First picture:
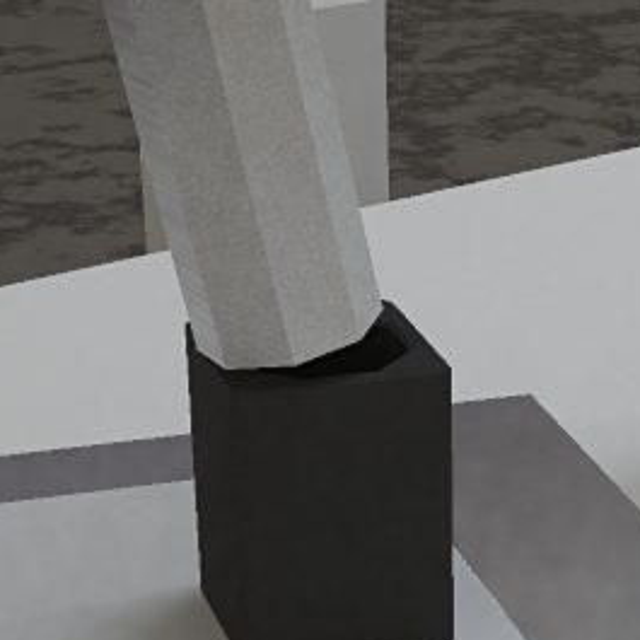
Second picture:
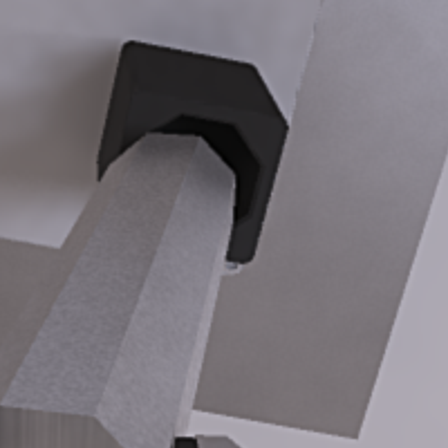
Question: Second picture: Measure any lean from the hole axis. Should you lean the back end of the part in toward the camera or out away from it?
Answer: away
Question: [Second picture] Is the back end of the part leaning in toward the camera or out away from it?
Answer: toward
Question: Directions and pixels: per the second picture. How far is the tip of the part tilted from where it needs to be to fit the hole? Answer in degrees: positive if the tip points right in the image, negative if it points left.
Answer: +10°
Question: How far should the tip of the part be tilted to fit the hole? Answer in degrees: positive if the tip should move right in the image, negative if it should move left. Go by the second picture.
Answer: -10°
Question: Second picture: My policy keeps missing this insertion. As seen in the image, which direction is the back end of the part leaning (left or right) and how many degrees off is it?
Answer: Left, 10 degrees
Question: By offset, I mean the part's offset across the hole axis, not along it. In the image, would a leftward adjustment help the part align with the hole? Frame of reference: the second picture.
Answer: No
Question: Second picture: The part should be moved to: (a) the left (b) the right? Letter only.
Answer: b
